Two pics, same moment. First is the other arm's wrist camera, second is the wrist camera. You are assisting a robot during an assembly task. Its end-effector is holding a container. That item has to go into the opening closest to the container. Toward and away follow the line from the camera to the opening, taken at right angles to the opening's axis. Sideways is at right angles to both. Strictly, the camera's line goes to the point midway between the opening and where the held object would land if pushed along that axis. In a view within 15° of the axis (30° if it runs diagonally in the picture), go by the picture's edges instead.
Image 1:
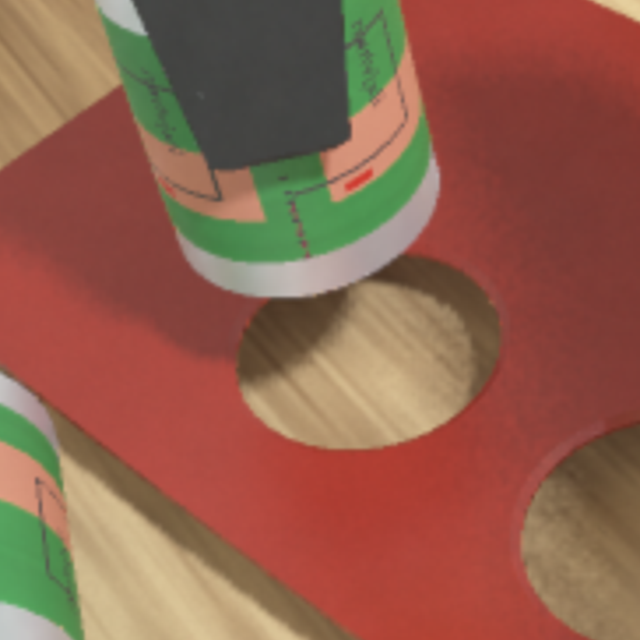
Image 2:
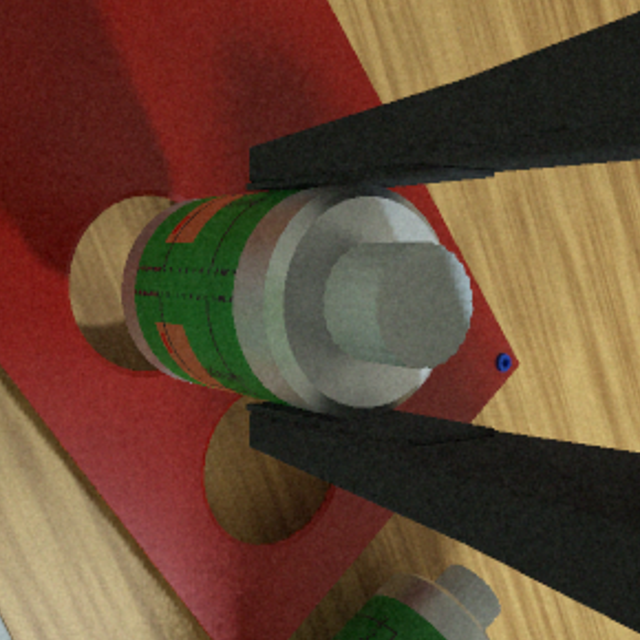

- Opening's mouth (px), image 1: (366, 341)
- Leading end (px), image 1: (310, 211)
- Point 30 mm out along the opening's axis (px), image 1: (328, 180)
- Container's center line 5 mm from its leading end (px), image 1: (301, 183)
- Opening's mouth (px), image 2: (152, 283)
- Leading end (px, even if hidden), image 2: (200, 290)
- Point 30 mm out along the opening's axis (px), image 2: (227, 290)
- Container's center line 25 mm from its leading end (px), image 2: (270, 295)
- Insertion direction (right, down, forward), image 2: [-0.55, -0.03, 0.83]
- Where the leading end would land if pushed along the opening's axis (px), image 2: (139, 284)
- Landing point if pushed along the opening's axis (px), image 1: (343, 346)
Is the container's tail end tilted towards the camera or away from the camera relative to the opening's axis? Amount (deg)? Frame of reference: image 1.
1 degree away
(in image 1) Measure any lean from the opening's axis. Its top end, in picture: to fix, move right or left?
right
